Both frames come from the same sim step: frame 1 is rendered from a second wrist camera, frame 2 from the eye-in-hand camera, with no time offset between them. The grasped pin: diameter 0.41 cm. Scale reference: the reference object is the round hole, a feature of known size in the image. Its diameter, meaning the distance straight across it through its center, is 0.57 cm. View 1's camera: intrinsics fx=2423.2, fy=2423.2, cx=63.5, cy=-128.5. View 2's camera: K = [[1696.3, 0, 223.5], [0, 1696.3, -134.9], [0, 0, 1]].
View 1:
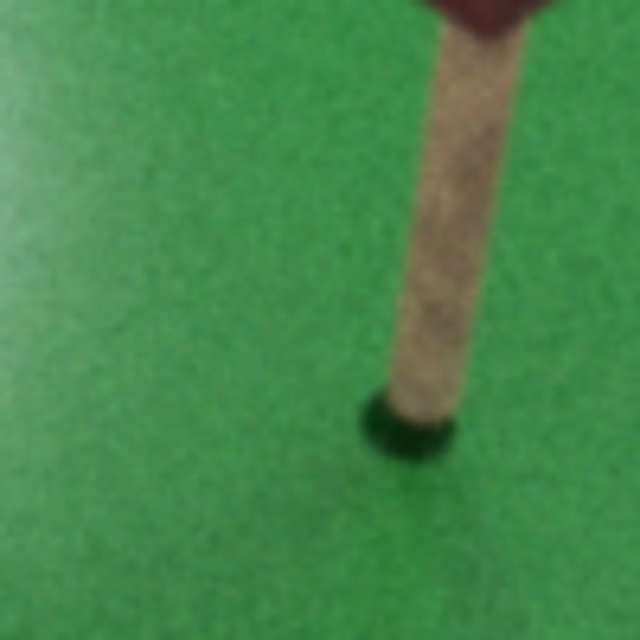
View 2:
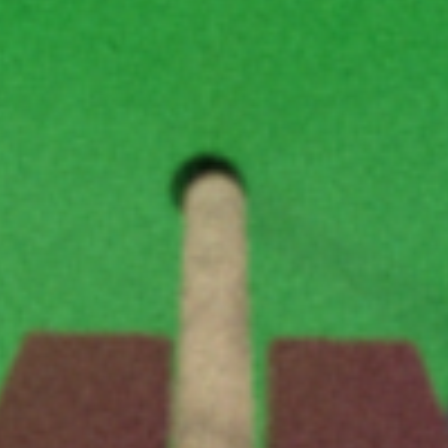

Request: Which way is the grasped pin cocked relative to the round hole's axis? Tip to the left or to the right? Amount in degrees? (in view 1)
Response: 0 degrees
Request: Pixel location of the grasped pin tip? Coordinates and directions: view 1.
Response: (423, 394)
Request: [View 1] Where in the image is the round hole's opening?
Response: (408, 423)
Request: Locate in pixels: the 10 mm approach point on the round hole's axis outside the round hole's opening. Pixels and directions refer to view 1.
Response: (425, 307)
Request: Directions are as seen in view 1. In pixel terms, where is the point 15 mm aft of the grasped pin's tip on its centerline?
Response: (453, 212)
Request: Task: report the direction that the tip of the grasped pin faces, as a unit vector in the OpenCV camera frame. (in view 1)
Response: [-0.01, 0.77, 0.63]
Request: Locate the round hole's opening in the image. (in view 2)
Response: (207, 189)
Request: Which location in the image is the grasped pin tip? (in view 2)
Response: (215, 202)
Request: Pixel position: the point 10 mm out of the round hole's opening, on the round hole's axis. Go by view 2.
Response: (205, 244)
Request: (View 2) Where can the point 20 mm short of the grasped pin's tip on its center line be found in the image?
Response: (214, 328)
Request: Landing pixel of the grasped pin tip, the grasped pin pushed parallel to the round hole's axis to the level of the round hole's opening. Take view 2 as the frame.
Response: (215, 187)
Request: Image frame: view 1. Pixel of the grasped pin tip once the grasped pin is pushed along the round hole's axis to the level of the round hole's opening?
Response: (417, 427)
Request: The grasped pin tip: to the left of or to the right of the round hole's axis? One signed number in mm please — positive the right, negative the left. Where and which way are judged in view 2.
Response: 0.6
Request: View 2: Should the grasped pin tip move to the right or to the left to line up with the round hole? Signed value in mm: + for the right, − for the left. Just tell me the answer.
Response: -0.6
